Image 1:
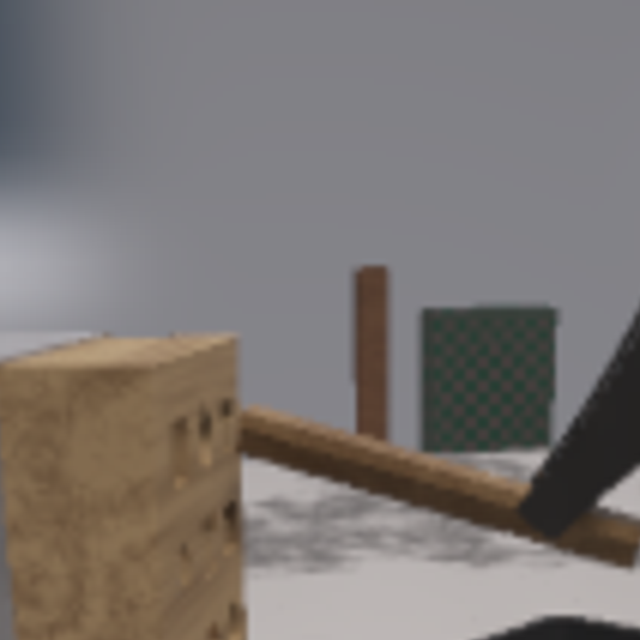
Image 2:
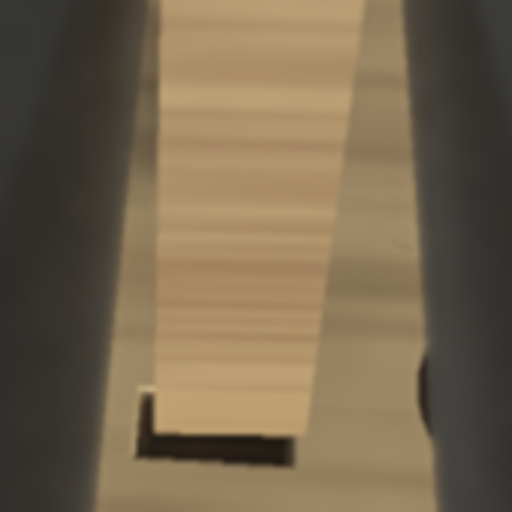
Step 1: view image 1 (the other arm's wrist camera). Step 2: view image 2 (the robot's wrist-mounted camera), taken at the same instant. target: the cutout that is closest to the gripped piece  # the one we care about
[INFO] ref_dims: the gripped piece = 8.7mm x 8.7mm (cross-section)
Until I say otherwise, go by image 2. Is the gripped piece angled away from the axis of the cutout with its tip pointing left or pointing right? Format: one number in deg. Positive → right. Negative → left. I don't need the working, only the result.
-1
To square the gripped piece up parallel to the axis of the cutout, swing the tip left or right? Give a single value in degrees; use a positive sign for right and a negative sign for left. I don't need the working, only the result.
+1
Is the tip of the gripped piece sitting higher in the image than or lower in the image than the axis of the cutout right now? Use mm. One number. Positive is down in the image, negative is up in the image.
-0.5
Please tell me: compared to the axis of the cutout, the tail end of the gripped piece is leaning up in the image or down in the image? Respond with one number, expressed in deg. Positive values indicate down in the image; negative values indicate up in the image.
-15
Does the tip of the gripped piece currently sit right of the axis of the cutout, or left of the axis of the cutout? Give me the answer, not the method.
Right
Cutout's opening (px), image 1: (227, 426)
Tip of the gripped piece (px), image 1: (241, 429)
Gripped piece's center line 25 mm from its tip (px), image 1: (369, 467)
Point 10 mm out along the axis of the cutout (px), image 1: (280, 426)
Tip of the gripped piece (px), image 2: (231, 358)
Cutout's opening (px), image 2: (219, 374)
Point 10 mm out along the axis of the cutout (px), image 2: (219, 347)
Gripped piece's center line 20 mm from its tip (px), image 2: (243, 188)
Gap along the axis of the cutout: 2.7 mm
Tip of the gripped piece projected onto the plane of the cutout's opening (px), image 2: (231, 366)
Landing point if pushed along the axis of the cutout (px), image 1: (227, 429)
